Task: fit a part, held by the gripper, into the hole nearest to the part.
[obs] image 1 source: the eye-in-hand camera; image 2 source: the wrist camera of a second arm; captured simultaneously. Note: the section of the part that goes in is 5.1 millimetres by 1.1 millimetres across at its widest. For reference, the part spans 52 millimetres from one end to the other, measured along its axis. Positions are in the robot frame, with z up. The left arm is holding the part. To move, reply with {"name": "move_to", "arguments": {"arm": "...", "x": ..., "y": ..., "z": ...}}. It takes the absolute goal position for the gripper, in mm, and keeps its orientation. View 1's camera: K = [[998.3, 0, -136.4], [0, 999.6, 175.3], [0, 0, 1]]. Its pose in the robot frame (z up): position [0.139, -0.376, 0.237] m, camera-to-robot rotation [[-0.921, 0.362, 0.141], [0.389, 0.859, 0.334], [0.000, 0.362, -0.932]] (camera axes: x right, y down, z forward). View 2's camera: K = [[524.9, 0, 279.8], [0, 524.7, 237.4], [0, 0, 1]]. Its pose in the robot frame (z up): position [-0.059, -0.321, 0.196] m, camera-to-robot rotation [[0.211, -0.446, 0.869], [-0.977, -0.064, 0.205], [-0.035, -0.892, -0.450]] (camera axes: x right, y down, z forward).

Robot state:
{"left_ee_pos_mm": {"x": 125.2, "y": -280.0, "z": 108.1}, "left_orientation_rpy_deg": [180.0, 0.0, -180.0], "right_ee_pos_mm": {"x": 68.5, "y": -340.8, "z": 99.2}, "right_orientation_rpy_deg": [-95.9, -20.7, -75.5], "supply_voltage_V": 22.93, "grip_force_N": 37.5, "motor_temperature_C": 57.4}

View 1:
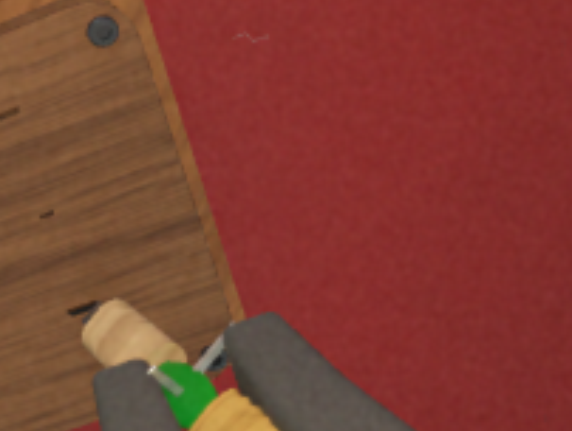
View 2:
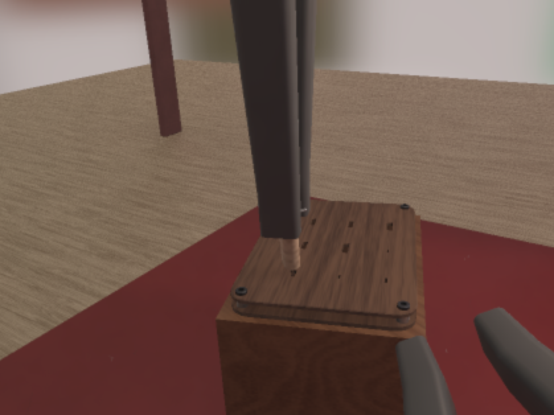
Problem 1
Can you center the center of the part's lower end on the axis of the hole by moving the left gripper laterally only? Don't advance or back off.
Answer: {"name": "move_to", "arguments": {"arm": "left", "x": 126.5, "y": -280.6, "z": 108.1}}

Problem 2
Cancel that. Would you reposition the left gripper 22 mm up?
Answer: {"name": "move_to", "arguments": {"arm": "left", "x": 125.2, "y": -280.0, "z": 130.1}}
